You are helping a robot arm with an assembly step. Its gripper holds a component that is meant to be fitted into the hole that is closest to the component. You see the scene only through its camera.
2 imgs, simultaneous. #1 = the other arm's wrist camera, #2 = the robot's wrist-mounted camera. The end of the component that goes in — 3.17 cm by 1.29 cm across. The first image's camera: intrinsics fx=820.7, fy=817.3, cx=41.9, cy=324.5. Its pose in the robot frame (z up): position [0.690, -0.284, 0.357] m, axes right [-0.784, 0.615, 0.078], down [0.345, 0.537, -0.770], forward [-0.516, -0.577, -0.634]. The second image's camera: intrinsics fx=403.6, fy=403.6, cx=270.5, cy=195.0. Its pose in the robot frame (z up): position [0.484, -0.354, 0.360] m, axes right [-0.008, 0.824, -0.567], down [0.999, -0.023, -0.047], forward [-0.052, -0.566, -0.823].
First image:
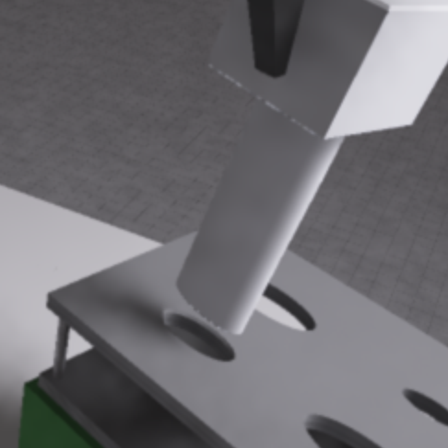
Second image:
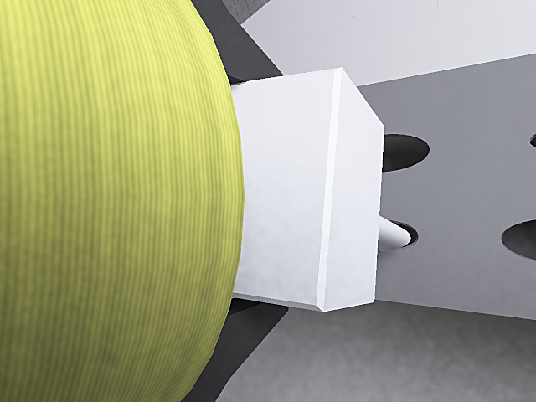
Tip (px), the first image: (206, 308)
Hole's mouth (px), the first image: (197, 334)
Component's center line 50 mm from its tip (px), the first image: (264, 188)
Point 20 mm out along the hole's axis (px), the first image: (208, 290)
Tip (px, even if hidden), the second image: (374, 236)
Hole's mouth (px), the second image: (382, 235)
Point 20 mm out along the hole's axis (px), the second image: (366, 236)
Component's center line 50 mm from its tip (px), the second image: (338, 223)
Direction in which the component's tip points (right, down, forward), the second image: [0.48, 0.18, 0.86]
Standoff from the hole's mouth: 12.8 mm
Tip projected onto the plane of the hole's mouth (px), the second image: (384, 235)
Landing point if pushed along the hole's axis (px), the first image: (199, 335)
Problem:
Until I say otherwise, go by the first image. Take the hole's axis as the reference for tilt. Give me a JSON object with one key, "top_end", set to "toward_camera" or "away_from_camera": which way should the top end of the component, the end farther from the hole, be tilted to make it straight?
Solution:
{"top_end": "toward_camera"}
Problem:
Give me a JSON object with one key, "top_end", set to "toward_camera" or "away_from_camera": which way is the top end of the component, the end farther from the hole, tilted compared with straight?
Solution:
{"top_end": "away_from_camera"}
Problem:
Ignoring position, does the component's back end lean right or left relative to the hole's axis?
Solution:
Right
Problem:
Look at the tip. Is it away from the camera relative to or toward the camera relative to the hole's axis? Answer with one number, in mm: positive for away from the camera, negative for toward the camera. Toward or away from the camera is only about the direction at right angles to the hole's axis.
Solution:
-0.6
